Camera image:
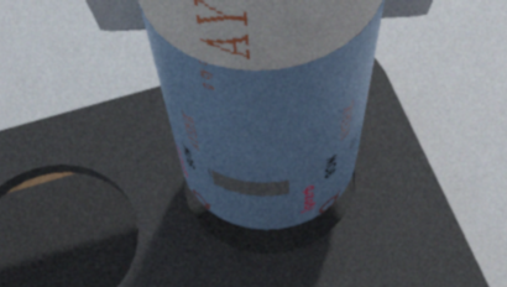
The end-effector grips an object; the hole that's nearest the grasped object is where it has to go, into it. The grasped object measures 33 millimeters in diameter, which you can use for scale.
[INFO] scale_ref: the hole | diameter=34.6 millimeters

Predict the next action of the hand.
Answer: It's lined up and straight, so guide it straight in.
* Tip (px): [268, 152]
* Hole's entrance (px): [269, 176]
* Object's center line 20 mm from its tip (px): [265, 82]
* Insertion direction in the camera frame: [0.04, 0.36, 0.93]
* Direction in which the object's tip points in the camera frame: [0.04, 0.36, 0.93]
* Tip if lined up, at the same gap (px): [268, 151]
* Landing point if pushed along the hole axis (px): [269, 176]
